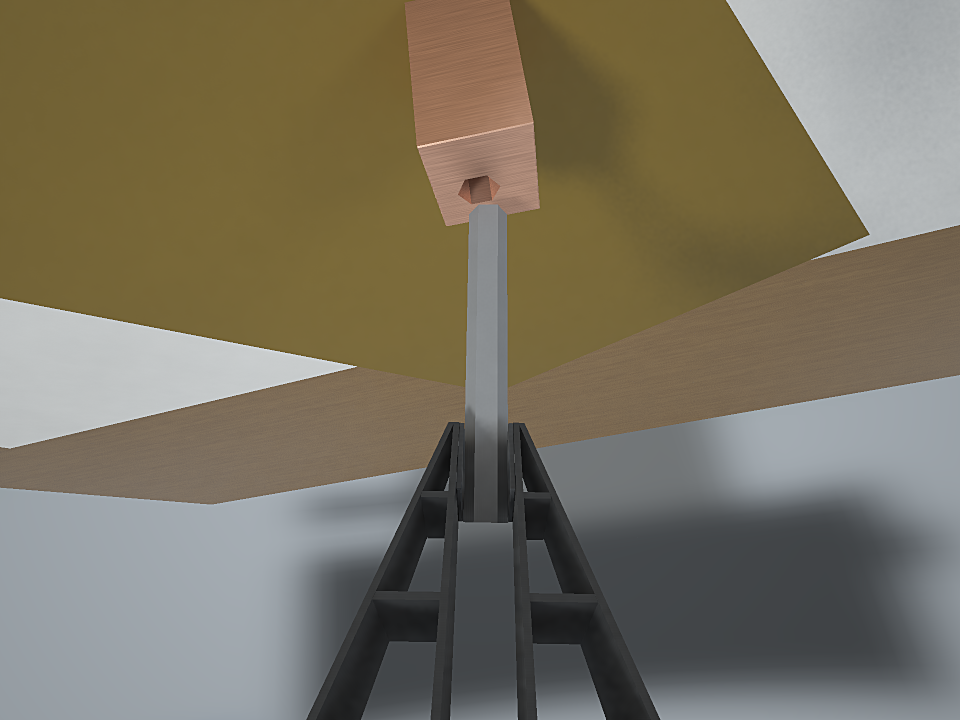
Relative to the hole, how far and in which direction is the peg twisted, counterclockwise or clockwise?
It's twisted 8° clockwise.
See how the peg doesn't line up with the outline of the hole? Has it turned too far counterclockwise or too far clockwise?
clockwise
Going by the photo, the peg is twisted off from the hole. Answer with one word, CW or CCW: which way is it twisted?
CW
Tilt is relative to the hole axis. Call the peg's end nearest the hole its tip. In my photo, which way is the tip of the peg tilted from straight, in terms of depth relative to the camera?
Toward the camera
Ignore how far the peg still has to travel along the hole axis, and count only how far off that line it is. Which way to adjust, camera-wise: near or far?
Near.
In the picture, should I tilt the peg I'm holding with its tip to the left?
Yes
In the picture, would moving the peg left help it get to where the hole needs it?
Yes
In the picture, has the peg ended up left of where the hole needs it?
No
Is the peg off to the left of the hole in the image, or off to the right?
It's off to the right.
